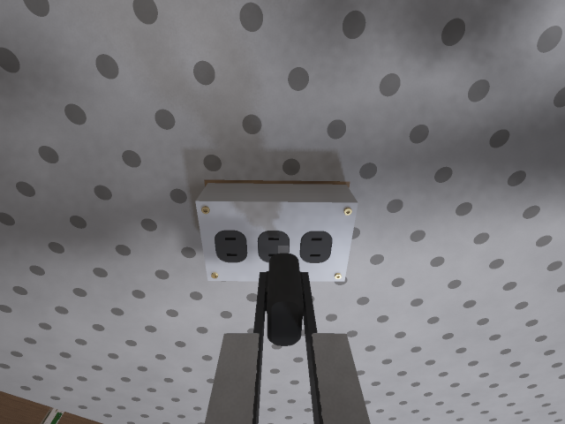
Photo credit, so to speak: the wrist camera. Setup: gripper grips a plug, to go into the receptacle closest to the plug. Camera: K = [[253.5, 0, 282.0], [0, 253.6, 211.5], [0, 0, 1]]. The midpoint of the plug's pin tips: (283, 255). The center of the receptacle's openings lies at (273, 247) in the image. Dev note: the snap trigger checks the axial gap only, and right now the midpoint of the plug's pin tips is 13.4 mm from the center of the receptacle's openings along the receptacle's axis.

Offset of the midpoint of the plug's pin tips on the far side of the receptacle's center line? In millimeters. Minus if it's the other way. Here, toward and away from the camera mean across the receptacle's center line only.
-3.8
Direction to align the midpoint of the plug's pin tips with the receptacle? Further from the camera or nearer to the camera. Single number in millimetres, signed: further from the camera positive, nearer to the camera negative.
3.8
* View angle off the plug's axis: 37°
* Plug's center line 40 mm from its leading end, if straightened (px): (284, 309)
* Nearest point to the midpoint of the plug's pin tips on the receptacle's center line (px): (273, 260)
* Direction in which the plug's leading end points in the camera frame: [-0.01, -0.46, 0.89]
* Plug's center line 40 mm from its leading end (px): (284, 308)
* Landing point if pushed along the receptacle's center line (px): (282, 242)
